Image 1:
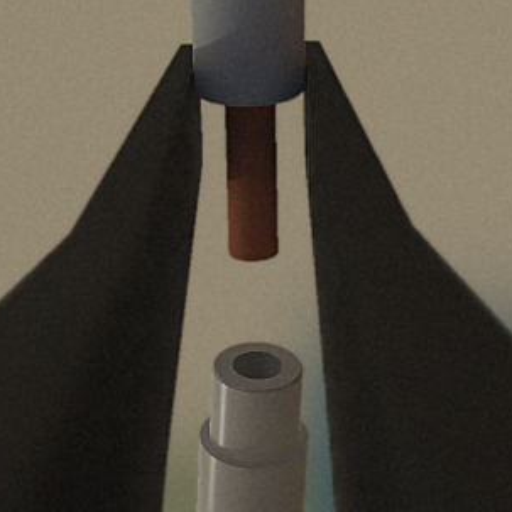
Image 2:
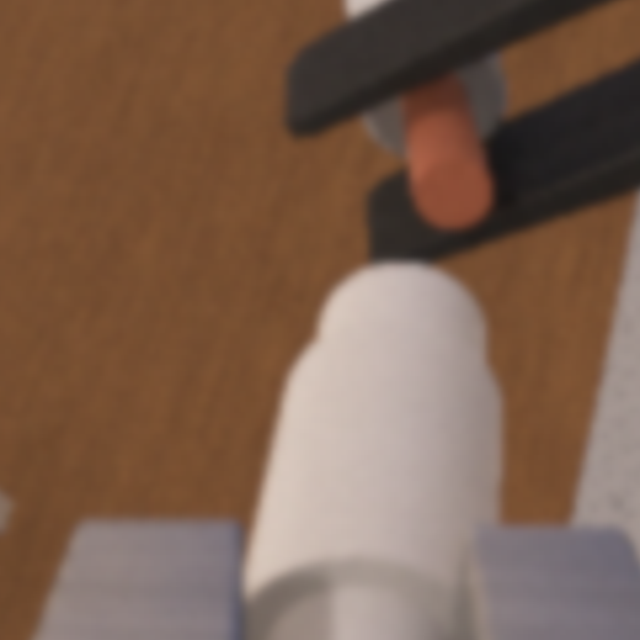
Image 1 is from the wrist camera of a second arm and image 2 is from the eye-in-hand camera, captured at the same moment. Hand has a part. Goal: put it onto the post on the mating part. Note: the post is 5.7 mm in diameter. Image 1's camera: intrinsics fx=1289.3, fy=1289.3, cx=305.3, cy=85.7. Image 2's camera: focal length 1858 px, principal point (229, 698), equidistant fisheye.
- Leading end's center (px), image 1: (257, 365)
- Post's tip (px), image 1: (253, 252)
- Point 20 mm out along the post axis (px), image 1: (257, 410)
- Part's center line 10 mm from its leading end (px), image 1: (254, 434)
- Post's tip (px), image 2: (453, 193)
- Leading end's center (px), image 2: (403, 334)
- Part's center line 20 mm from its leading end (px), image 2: (381, 499)
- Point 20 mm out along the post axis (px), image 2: (479, 322)
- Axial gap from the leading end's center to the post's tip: 16.8 mm
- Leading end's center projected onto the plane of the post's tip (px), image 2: (389, 225)
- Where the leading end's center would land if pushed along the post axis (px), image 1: (254, 235)
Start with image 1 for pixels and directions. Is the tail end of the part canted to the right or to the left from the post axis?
Left
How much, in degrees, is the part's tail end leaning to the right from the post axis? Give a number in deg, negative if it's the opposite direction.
-4
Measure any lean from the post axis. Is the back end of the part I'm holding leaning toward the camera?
No.
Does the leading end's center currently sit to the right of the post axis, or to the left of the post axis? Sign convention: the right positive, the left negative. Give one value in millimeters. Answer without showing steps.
0.2
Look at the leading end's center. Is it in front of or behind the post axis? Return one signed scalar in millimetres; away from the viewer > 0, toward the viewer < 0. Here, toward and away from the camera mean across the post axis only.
5.4
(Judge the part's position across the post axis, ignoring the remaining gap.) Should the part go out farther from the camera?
No
